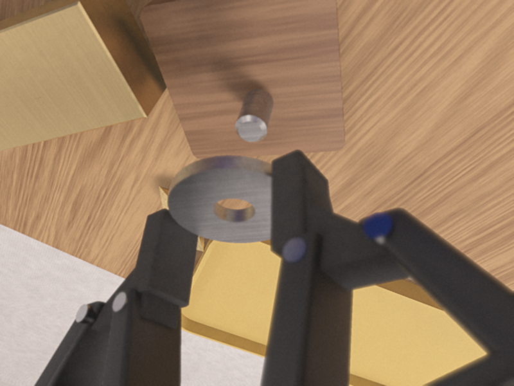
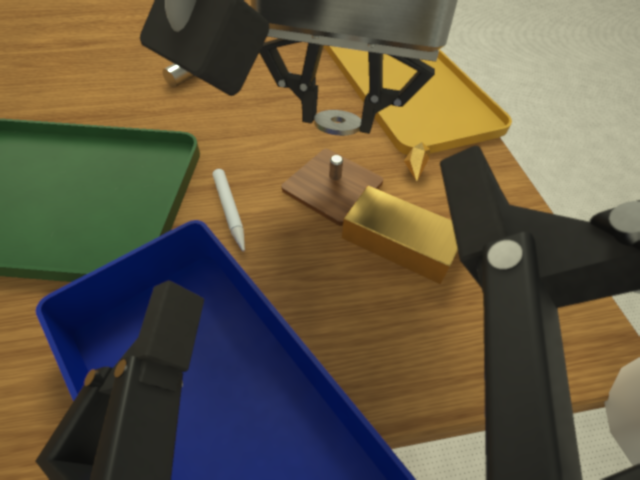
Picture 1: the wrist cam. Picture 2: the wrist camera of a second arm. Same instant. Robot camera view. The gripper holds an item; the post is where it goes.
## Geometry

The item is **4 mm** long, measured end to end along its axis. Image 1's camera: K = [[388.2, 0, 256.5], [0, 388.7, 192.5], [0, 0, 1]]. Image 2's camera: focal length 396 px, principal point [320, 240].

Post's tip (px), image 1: [250, 131]
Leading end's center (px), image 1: [235, 197]
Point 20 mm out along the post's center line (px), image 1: [238, 172]
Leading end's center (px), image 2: [337, 125]
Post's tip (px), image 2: [336, 158]
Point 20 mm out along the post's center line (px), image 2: [338, 138]
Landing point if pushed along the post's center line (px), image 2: [335, 158]
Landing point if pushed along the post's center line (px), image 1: [254, 131]
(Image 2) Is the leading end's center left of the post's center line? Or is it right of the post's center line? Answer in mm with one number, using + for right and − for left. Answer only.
-1
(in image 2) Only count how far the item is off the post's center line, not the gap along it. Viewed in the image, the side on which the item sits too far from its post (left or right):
Left
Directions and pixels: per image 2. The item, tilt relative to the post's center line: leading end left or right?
Left
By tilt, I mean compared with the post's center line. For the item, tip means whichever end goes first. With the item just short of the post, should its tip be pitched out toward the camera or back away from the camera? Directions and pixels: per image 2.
Back away from the camera
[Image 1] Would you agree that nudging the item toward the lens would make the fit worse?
Yes
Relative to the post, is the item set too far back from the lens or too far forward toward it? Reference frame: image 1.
Too far forward toward the lens, 1 mm.
